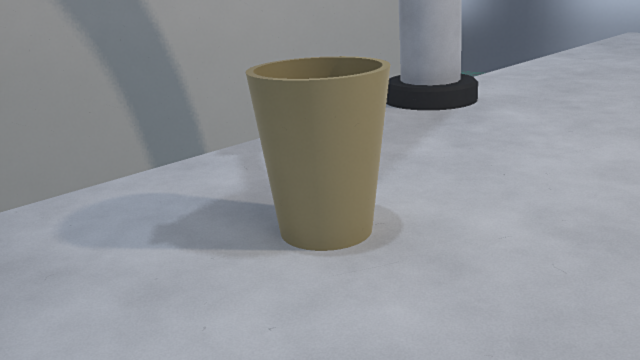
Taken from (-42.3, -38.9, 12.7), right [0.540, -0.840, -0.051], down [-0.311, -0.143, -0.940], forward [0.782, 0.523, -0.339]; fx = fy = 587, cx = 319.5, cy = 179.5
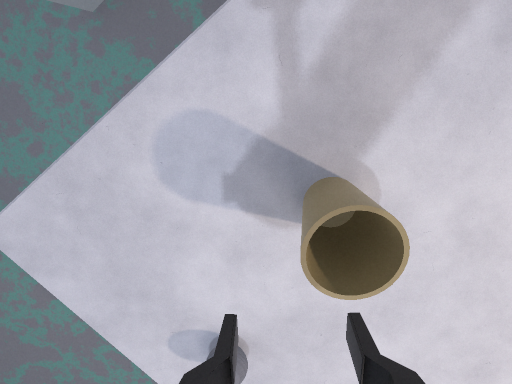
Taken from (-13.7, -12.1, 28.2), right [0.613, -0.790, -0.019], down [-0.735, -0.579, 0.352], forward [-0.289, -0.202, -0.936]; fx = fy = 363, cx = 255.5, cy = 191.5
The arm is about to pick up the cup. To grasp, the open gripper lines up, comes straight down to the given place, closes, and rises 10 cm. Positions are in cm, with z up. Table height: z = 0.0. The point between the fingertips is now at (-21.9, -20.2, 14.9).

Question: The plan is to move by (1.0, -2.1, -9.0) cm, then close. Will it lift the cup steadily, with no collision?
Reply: Yes.

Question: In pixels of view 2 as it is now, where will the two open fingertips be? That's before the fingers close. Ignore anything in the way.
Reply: (280, 241) and (351, 240)

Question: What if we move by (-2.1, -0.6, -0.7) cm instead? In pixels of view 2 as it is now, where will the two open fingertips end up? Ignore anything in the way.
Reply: (222, 350) and (322, 349)

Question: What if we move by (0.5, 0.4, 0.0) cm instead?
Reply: (236, 314) and (346, 313)
